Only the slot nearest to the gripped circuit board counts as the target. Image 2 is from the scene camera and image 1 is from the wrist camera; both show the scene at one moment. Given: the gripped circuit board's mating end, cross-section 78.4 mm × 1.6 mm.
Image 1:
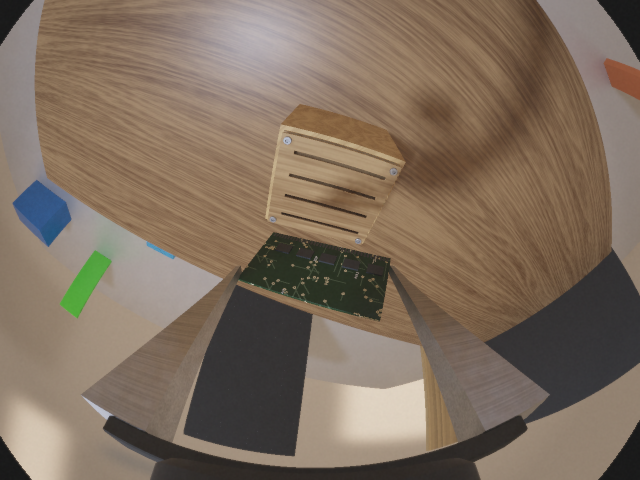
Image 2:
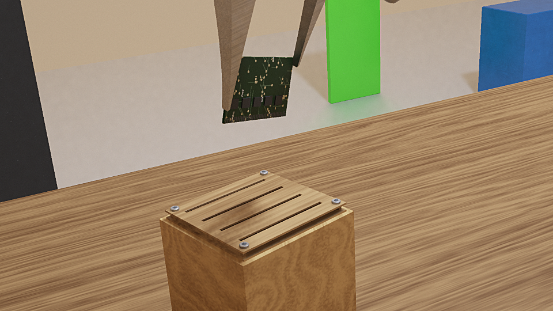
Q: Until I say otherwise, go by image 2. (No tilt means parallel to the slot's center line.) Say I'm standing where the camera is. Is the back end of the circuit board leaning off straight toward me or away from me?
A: Away
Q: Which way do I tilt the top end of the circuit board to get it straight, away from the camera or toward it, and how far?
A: Toward the camera, 9 degrees
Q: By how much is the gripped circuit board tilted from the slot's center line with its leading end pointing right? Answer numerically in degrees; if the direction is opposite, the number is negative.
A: -12
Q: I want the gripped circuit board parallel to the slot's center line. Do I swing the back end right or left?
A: left
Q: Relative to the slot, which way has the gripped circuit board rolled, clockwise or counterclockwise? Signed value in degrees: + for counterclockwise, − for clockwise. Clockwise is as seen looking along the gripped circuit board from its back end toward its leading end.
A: 15
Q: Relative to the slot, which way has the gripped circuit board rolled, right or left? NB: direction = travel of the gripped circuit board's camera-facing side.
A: right
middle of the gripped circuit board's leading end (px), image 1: [329, 245]
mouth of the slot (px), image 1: [333, 186]
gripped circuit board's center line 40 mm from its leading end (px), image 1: [306, 293]
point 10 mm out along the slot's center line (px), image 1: [333, 192]
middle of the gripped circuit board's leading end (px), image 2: [255, 119]
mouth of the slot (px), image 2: [262, 211]
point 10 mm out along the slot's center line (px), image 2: [261, 199]
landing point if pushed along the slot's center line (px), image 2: [262, 211]
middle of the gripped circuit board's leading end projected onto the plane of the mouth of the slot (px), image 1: [333, 186]
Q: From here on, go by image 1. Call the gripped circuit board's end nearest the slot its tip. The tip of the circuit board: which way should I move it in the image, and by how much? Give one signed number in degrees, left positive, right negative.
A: 14°
